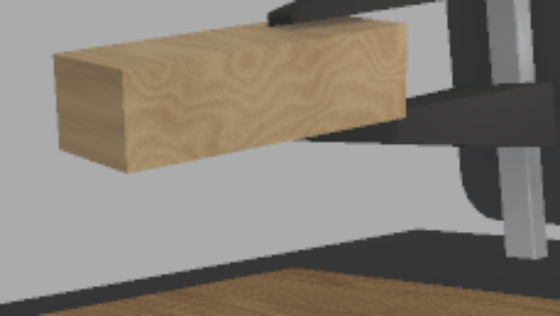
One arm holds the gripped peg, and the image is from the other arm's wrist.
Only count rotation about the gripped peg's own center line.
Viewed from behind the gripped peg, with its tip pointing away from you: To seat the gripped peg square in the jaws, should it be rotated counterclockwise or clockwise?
Clockwise
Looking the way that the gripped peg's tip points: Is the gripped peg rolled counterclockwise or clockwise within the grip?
Counterclockwise
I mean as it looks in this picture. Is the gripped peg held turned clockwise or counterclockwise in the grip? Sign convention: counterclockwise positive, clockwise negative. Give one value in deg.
-9
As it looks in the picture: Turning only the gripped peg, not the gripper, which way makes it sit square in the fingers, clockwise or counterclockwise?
Counterclockwise
